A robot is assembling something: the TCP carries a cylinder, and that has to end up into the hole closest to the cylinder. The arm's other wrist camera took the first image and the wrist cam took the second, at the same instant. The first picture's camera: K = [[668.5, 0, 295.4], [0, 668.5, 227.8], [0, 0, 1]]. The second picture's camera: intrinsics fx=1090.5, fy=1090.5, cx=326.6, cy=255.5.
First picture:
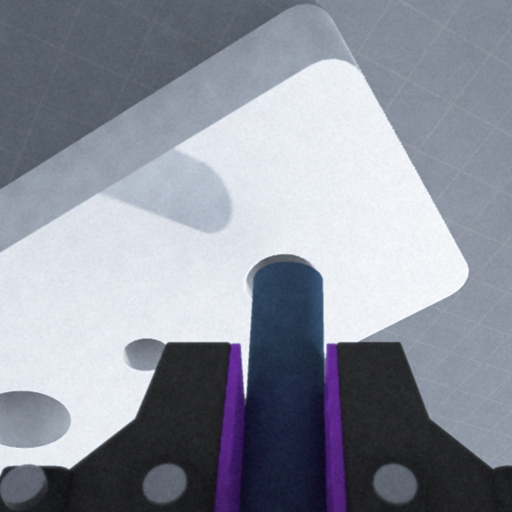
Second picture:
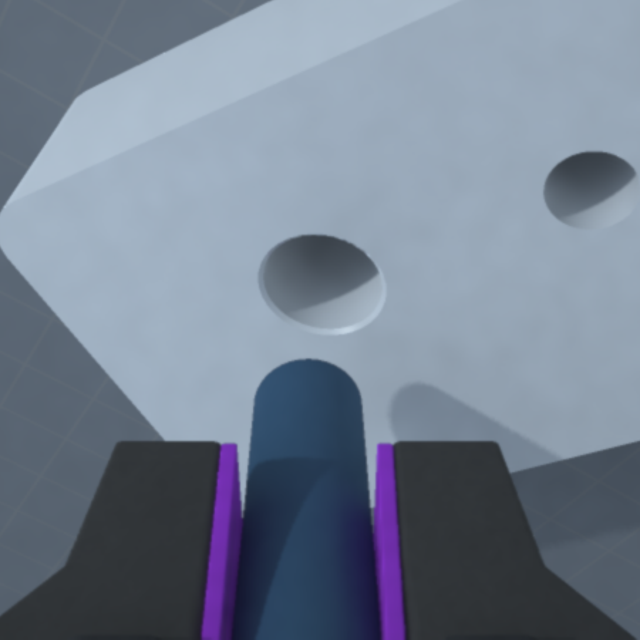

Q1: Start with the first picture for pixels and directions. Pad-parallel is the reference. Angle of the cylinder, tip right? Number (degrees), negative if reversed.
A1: 1
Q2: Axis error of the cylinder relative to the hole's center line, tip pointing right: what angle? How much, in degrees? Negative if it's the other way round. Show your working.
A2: Tip at [288, 281]
30 mm back along its center line: [284, 462]
If it were straight, that would be at [320, 432]
The difference has a component of 42.2 px left
At about 7.4 px/mm, that's 42.2 / 7.4 = 5.7 mm
Its rear end leans asin(5.7 / 30) = 11° that way, so its tip points right
Answer: 11
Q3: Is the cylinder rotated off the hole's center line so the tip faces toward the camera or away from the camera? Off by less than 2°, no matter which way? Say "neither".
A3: Toward
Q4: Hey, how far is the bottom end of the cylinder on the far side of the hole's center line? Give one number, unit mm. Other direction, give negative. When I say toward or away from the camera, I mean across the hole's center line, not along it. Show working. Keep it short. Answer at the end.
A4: The first picture: tip at [288, 281], hole at [281, 283]
The second picture: tip at [307, 406], hole at [321, 286]
Let g be the gap along the axis, d the offset away from the first picture's camera, and s the offset to the right in the first picture
s ≈ 1.3 mm
In the first picture it looks 0.0 mm out along the axis: 0.68 g + 0.74 d - 0.01 s = 0.0
In the second picture it looks 12.9 mm out along the axis: 0.65 g - 0.72 d + 0.24 s = 12.9
Solving: g = 9.6 mm, d = -8.8 mm
Answer: -8.8
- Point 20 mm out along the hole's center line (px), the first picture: [297, 364]
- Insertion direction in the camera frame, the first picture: [-0.15, -0.60, 0.79]
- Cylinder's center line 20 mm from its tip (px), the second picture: [307, 520]
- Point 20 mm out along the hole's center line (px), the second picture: [289, 418]
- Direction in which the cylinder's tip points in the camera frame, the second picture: [-0.01, -0.39, 0.92]
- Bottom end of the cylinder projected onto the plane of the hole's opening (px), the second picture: [321, 346]
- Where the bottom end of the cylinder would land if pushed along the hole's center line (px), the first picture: [280, 245]
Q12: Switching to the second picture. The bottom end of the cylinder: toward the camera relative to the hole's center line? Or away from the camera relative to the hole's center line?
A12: Away
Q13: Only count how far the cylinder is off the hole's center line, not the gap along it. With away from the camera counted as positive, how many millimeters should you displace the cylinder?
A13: -8.8 mm
